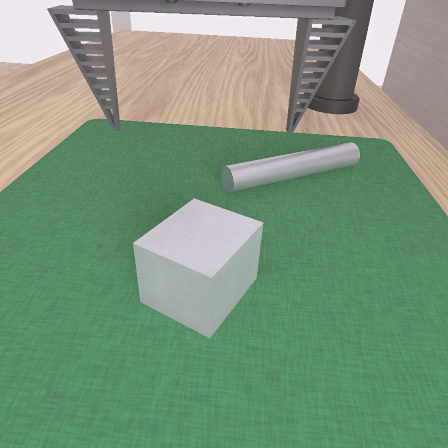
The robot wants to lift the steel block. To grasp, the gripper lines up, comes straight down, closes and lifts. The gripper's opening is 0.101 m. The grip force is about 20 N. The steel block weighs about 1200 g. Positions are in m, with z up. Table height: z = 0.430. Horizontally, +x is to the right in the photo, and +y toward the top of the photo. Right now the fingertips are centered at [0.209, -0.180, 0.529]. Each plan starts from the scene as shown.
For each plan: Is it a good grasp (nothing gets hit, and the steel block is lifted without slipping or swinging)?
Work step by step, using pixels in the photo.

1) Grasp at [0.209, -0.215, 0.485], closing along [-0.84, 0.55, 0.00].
Open fingertips: [139, 197] and [278, 255]
Their height above the table: 0.055 m
Way in: clear.
Between the pads: nothing. They close 0.008 m short of it.
Answer: No.

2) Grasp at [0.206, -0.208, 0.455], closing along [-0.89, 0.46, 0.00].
Open fingertips: [135, 232] and [268, 281]
Their height above the table: 0.025 m
Way in: clear.
The fingers overlap it by 0.023 m from their tips.
Width at the pads: 0.053 m
Once gripped, the pads press on it head-on.
Weight: about 1200 g
Center of mass: [201, 262], 0.004 m horizontally from the middle of where it's gripped
The pads can hold that.
Answer: Yes.
